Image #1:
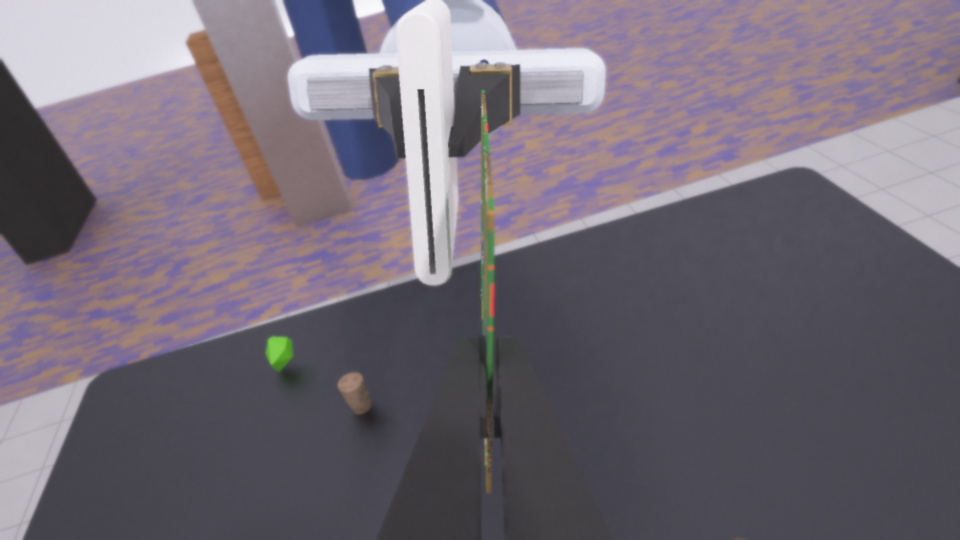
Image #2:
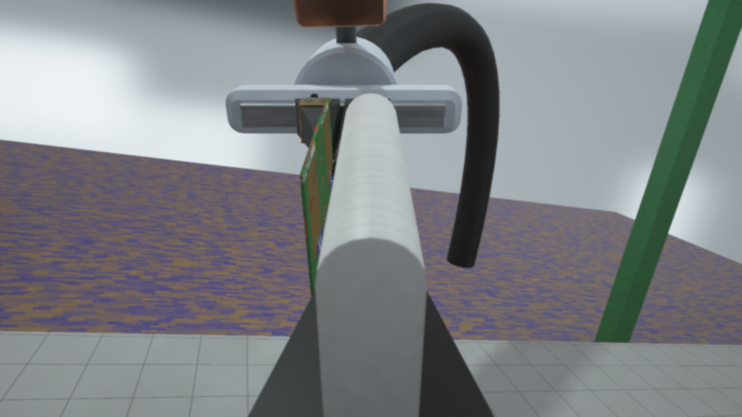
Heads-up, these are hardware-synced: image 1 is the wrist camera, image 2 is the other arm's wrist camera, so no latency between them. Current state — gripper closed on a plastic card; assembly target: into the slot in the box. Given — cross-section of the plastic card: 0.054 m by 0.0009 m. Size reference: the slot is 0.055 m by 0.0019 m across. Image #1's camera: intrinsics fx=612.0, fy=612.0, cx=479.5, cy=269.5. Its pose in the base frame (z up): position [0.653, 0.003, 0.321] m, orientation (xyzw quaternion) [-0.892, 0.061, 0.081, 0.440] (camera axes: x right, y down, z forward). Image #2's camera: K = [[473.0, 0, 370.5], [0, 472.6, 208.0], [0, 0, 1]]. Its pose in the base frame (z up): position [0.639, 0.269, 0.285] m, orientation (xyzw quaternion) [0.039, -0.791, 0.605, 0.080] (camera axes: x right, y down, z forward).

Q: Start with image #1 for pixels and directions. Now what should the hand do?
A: Shift the plastic card 15.6 mm left and 2.5 mm away from the camera. Then slide it straight in.

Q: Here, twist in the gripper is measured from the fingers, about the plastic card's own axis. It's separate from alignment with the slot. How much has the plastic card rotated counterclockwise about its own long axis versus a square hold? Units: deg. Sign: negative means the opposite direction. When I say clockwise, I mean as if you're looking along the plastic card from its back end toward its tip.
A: -1.4
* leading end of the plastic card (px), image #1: [482, 187]
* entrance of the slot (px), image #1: [427, 188]
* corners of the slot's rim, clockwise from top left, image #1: [417, 91], [424, 90], [436, 272], [429, 273]
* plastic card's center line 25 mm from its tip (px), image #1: [484, 221]
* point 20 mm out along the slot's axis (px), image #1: [421, 213]
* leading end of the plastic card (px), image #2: [310, 272]
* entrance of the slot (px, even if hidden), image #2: [371, 274]
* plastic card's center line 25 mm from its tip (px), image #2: [319, 227]
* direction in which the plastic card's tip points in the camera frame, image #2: [0.01, 0.43, -0.90]
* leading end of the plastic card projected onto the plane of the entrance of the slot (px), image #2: [310, 273]
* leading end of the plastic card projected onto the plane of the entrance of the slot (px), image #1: [482, 186]

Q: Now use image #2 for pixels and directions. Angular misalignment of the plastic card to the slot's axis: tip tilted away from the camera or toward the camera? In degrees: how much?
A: 1.1° toward
